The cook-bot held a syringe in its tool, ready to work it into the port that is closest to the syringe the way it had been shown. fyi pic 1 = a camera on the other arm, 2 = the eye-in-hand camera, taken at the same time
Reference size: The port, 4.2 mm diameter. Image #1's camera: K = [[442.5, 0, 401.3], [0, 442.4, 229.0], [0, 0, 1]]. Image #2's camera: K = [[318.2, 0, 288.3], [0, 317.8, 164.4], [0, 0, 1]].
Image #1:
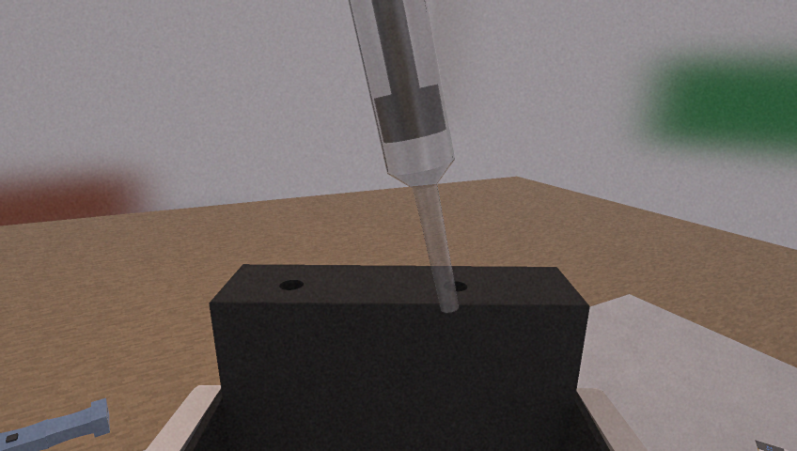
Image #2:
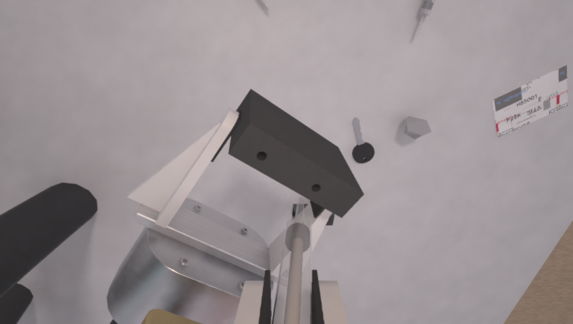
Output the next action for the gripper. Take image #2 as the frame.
Tilt the syringe's rear end 7.0 deg right and 10.7 deg away from the camera, pivoting on its leading end. Shift the syringe 7.9 mm right and 4.1 mm towards the camera. Then push it straight in.
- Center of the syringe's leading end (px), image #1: (449, 308)
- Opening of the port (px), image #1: (455, 286)
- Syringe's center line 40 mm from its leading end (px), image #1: (394, 37)
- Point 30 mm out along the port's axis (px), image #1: (464, 109)
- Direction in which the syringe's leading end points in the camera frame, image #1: [0.21, 0.93, 0.29]
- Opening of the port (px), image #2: (316, 188)
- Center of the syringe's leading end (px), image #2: (300, 200)
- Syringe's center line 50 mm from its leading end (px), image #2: (295, 274)
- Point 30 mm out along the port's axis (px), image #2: (330, 233)
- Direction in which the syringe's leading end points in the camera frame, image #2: [0.07, -0.34, 0.94]
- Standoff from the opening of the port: 0.4 mm
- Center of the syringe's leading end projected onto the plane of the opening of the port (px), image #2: (300, 199)
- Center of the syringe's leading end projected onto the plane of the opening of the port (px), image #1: (449, 310)
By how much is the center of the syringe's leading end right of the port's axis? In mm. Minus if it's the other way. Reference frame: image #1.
-0.8
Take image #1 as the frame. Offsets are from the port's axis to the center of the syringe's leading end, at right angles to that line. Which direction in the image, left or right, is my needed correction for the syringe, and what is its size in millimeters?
Right, 0.8 mm
